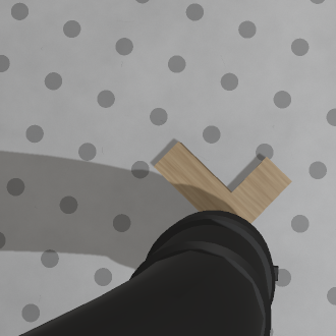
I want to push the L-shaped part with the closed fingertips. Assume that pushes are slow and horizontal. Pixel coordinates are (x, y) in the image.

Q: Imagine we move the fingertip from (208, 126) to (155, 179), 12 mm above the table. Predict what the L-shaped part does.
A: It slides, and turns counterclockwise by about 35° (seen from above).
